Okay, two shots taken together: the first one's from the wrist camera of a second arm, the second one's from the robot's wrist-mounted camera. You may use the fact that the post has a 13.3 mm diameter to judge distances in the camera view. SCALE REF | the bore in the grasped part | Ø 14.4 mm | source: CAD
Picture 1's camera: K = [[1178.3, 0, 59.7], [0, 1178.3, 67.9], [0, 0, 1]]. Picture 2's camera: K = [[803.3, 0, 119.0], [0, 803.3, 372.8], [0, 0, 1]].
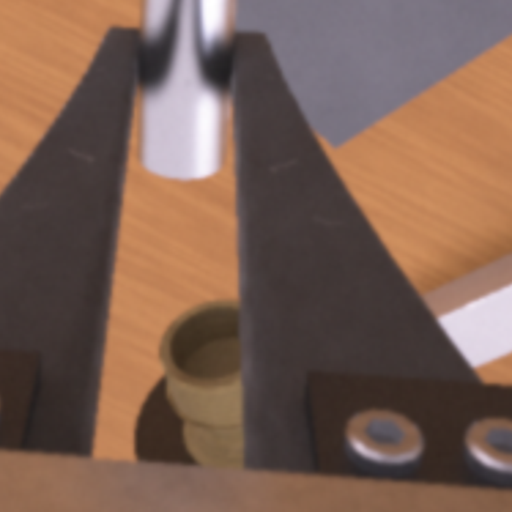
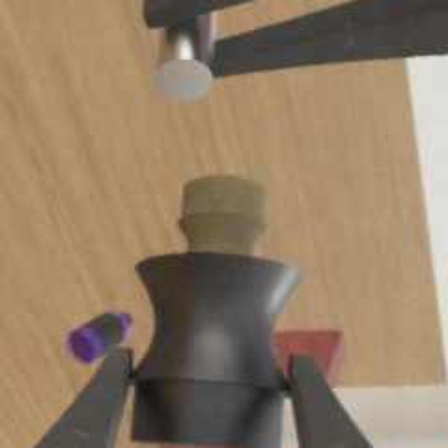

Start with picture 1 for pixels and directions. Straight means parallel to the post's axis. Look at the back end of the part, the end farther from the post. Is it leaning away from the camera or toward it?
Away
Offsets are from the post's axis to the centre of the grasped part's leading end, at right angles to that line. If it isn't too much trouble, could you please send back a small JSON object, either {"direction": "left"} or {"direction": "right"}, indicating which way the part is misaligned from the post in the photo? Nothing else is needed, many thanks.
{"direction": "right"}
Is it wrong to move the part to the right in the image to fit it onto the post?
Yes
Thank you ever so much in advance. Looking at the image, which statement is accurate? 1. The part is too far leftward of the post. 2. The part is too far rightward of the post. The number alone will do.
2
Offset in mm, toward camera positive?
8.6 mm
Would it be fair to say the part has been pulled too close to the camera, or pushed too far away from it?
pulled
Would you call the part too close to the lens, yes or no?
Yes
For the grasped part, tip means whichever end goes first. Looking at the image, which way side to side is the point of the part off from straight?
Left
